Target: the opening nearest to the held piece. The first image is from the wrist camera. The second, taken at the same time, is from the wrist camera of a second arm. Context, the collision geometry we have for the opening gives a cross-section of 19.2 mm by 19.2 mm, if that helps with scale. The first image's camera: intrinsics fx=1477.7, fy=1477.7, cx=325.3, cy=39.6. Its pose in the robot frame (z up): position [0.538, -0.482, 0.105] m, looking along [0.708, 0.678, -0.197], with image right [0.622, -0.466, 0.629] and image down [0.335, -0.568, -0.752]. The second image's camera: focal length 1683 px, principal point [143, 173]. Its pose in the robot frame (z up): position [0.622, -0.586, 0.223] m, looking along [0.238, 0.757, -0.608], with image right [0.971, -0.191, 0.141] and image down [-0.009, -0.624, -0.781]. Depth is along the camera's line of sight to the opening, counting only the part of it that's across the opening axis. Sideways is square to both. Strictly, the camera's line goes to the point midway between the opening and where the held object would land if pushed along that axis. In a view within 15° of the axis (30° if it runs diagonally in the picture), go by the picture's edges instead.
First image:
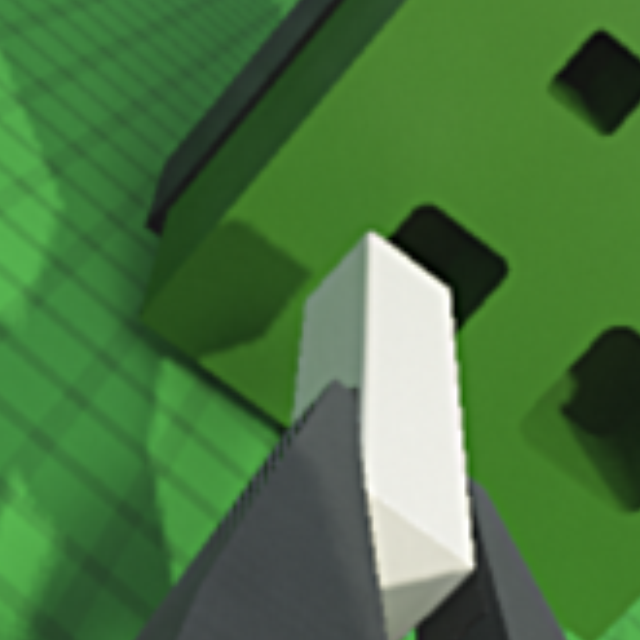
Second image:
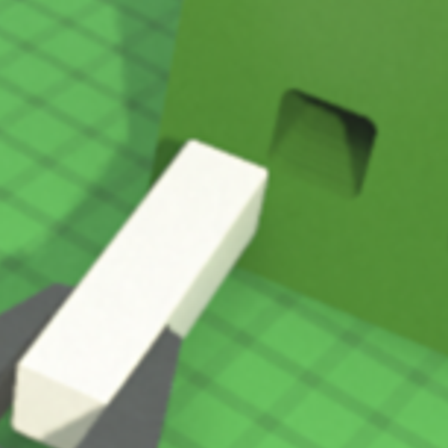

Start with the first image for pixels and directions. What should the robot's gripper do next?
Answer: Tilt the held piece's rear end 2.5° right and 2.6° closer to the camera, pivoting on its tip. Shift the held piece 8.8 mm right and 6.8 mm farther from the camera. Then slide it straight in.
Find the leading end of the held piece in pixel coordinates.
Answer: [376, 298]
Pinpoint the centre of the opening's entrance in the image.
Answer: [432, 275]
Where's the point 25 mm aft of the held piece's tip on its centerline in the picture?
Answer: [375, 388]
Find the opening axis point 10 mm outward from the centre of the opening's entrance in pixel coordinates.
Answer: [436, 301]
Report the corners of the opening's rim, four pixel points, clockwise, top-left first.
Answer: [424, 196], [516, 267], [439, 352], [347, 283]
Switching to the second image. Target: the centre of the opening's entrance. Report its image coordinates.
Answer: [321, 144]
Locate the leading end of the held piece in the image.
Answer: [222, 187]
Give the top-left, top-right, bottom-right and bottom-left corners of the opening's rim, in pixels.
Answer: [284, 84], [380, 121], [357, 203], [264, 166]
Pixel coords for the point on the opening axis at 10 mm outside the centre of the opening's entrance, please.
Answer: [302, 171]
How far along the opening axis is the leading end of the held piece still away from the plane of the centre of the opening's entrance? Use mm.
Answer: 21.0 mm
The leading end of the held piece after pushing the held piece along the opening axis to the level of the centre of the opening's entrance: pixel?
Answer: [266, 130]
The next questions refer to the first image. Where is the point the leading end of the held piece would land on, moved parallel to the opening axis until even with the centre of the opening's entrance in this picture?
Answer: [372, 242]
